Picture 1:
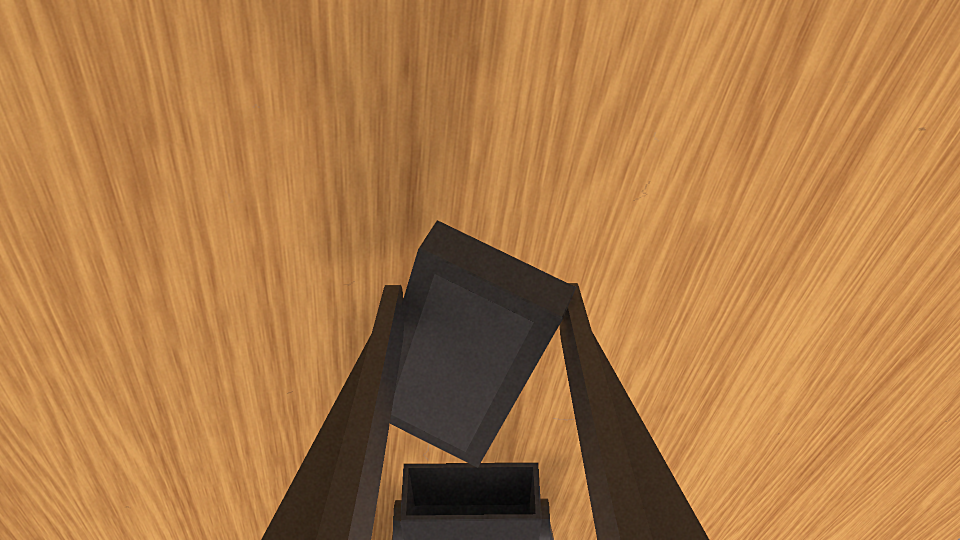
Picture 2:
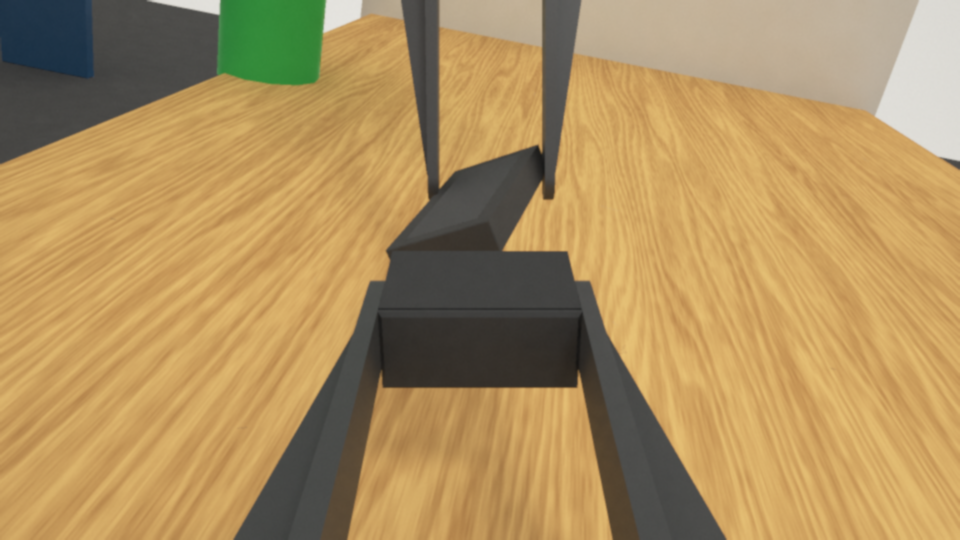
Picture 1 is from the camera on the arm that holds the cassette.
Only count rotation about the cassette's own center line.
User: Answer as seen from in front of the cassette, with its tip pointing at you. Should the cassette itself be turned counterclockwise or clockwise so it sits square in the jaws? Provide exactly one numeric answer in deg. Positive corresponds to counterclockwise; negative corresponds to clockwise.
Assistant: -23
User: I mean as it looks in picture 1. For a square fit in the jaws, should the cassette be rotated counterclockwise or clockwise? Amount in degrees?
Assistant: 23 degrees counterclockwise
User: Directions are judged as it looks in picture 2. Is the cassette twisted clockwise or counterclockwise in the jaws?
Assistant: counterclockwise
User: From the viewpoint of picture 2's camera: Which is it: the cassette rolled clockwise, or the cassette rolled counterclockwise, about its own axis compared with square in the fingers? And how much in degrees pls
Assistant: 23 degrees counterclockwise
